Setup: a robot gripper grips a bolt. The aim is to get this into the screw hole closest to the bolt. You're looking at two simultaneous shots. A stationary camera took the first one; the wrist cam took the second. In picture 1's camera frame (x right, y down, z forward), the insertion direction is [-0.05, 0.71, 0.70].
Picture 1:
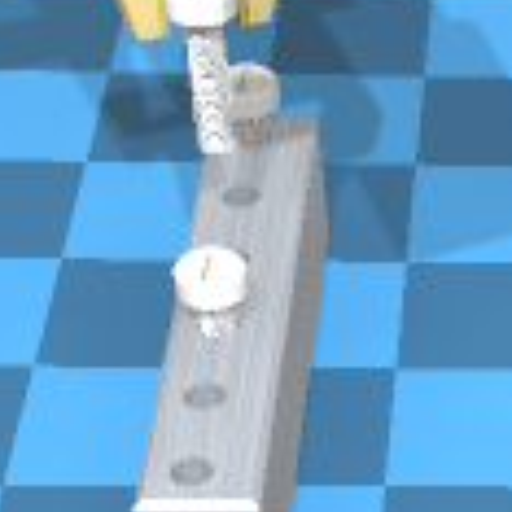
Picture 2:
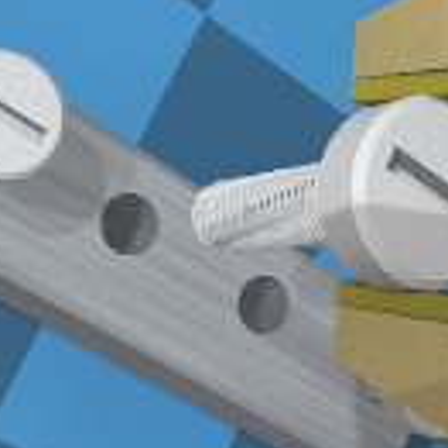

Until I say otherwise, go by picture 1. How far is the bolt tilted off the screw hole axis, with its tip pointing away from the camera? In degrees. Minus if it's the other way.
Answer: 0

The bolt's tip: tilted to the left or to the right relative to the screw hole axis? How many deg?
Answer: 1° left

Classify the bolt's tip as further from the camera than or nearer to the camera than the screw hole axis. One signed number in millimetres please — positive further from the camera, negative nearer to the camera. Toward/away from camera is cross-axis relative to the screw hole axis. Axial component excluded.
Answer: 0.2
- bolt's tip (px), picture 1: [217, 144]
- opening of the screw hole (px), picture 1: [229, 259]
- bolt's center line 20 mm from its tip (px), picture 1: [207, 63]
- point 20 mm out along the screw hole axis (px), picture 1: [219, 184]
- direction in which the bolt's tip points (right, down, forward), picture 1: [-0.06, 0.71, 0.70]
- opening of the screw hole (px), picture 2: [129, 224]
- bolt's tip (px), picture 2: [222, 216]
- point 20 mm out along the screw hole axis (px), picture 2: [187, 215]
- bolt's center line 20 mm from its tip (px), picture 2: [313, 206]
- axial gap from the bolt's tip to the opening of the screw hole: 30.0 mm
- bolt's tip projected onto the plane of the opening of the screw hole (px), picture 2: [129, 229]
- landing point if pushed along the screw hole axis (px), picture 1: [232, 258]
